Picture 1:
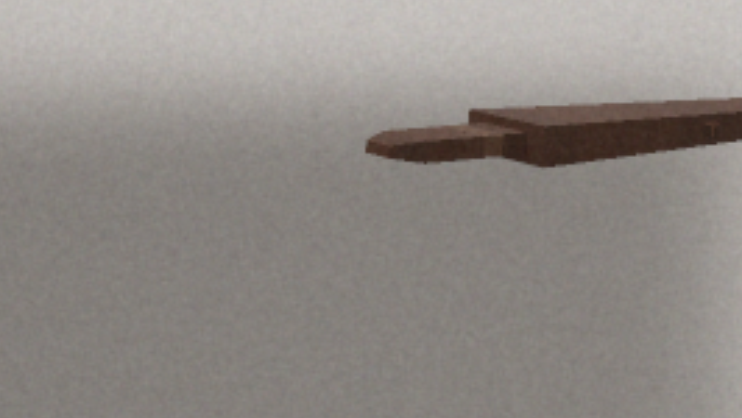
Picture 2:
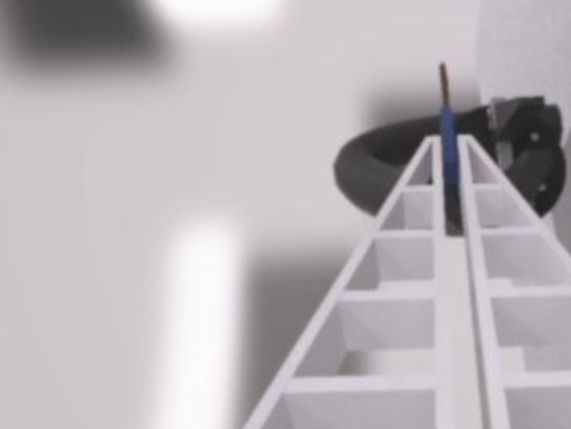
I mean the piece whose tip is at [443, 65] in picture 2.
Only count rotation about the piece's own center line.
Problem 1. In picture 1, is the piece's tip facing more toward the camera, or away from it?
toward
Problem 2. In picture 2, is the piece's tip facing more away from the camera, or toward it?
away
